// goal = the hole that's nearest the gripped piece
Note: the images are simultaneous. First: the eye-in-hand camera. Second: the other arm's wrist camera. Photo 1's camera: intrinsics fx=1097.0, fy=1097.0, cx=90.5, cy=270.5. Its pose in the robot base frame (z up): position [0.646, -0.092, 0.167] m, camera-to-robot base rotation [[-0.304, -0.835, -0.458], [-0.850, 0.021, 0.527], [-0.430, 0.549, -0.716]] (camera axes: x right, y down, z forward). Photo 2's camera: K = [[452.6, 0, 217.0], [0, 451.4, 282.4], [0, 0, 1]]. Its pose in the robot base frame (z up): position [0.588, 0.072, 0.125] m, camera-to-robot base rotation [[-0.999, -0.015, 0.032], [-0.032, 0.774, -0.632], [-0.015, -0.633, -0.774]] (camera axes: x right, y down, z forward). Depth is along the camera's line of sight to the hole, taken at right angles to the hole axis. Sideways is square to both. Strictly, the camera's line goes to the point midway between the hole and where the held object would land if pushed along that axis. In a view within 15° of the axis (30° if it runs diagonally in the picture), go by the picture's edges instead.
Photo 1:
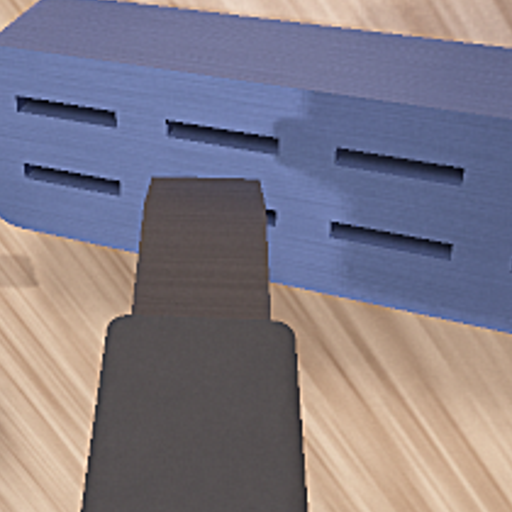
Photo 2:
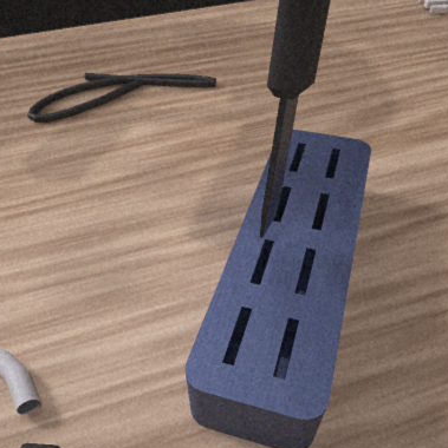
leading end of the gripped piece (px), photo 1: [205, 179]
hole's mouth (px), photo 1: [221, 137]
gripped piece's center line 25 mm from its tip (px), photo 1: [201, 281]
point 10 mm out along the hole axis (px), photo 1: [198, 168]
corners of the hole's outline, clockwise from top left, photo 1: [166, 119], [279, 138], [278, 155], [166, 136]
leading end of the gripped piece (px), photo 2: [267, 226]
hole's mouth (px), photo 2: [262, 261]
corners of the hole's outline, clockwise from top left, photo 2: [264, 239], [274, 241], [260, 285], [249, 282]
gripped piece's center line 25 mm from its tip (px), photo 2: [283, 137]
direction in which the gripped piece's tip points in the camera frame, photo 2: [-0.10, 0.84, 0.53]
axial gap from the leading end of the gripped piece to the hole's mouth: 12 mm
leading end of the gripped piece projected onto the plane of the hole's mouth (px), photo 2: [264, 256]
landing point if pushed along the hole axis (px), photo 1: [233, 140]

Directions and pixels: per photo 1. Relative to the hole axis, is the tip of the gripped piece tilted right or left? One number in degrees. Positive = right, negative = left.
-17

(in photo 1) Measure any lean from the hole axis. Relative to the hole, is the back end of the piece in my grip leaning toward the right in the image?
Yes

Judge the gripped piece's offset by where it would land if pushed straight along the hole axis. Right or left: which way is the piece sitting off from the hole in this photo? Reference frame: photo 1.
right

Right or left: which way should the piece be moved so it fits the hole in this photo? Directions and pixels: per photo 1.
left

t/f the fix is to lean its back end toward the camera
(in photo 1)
false

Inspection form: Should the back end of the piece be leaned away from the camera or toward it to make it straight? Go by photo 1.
The back end should be leaned 10° away from the camera.

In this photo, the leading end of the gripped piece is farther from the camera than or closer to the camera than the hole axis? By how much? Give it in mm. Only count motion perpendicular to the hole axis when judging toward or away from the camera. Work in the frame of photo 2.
2 mm farther

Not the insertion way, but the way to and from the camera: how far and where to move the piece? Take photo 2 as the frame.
2 mm closer to the camera
